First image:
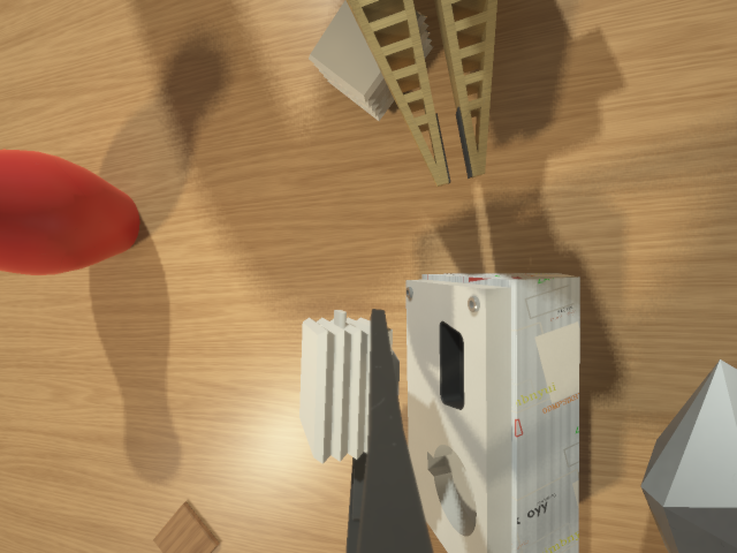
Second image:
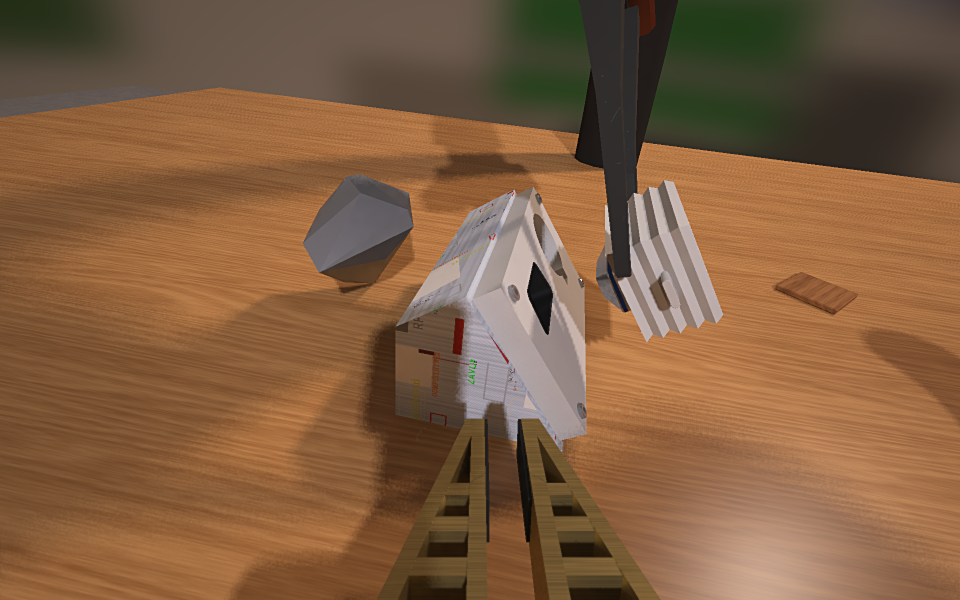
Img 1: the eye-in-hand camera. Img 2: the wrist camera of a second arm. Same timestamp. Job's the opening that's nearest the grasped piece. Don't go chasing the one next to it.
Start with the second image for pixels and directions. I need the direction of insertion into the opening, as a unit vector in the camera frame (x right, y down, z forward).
[-0.85, 0.35, 0.39]
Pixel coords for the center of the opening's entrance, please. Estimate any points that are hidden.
(540, 294)
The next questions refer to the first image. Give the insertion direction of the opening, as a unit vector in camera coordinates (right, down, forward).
[0.95, -0.03, 0.31]
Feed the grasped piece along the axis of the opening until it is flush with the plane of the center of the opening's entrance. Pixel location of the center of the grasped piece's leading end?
(446, 369)
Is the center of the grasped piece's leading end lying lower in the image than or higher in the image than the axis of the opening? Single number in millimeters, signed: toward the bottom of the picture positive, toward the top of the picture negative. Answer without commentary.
1
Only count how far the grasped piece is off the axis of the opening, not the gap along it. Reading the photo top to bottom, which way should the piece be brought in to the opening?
Toward the top
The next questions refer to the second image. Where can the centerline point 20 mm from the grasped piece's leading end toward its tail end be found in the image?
(657, 258)
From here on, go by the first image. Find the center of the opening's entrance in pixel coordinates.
(451, 366)
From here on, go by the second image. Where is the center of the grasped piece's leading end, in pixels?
(600, 278)
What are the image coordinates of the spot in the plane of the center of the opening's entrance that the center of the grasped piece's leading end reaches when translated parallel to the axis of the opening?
(545, 299)
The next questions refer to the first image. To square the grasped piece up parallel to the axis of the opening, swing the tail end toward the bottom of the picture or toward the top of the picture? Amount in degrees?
Down, 4°
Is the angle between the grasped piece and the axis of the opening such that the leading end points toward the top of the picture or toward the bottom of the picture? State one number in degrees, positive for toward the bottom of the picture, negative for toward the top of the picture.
4
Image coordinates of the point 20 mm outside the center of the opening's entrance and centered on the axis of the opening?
(402, 373)
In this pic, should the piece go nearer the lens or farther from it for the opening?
Nearer
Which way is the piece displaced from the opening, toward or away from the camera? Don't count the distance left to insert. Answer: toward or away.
away
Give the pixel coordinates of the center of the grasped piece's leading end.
(395, 376)
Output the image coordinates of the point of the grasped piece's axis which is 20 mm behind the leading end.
(342, 379)
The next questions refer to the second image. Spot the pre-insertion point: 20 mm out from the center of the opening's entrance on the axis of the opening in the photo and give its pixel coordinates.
(592, 274)
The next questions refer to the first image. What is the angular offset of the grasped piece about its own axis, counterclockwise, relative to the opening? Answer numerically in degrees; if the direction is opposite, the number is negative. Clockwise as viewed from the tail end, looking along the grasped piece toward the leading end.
2
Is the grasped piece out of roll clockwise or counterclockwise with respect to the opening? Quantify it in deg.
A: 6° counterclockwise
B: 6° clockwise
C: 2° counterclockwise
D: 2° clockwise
C
